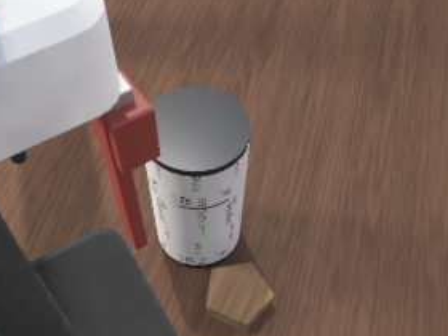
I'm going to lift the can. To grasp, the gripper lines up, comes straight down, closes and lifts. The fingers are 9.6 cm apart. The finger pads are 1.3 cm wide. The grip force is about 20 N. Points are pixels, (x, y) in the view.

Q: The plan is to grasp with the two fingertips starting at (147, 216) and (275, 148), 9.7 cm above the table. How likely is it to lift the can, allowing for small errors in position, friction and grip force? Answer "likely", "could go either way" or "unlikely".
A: could go either way
